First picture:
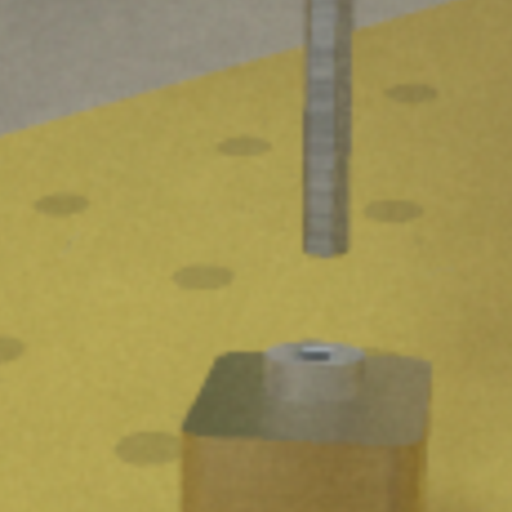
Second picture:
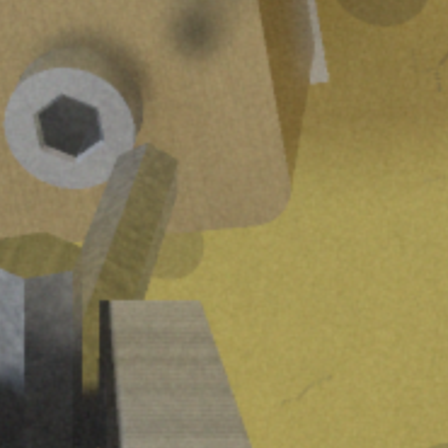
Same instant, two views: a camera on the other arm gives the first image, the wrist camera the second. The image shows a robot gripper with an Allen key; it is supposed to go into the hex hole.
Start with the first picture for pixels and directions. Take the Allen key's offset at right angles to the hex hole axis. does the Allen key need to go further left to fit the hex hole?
yes
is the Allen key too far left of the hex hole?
no
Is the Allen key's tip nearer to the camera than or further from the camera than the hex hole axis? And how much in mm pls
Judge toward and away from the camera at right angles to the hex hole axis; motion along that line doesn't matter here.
8.8 mm further
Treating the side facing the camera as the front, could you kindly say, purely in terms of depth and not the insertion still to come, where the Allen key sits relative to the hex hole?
Behind it
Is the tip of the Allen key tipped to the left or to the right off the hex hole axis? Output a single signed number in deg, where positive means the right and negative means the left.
1
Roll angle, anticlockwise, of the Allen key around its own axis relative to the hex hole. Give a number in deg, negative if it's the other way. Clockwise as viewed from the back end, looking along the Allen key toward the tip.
-11
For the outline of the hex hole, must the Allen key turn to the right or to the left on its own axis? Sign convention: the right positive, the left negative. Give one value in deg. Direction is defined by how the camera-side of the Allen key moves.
11
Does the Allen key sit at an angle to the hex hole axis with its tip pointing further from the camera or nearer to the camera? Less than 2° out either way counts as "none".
none
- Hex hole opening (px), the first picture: (315, 353)
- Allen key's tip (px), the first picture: (325, 253)
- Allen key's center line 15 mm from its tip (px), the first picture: (327, 128)
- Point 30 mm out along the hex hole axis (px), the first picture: (325, 97)
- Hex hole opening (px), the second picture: (68, 129)
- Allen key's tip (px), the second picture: (148, 172)
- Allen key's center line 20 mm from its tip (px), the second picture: (106, 289)
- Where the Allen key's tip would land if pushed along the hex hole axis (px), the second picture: (166, 120)
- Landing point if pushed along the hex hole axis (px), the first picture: (322, 335)
